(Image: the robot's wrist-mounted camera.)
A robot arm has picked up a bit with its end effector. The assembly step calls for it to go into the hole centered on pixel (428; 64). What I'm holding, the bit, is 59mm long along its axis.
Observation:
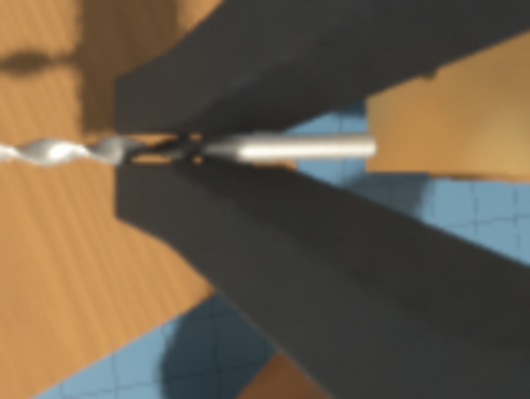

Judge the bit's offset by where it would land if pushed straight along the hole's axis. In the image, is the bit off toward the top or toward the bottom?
Bottom
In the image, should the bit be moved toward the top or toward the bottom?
Top
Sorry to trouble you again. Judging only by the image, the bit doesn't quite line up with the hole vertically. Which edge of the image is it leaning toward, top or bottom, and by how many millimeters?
Bottom, 12 mm
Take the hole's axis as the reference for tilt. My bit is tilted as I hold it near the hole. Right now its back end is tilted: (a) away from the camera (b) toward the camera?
a
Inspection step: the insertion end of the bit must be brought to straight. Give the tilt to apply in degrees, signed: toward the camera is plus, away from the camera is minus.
-7°
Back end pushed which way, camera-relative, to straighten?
Toward the camera.
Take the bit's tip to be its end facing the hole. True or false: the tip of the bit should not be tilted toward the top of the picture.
True
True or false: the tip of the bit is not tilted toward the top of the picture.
False
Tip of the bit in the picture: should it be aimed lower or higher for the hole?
lower
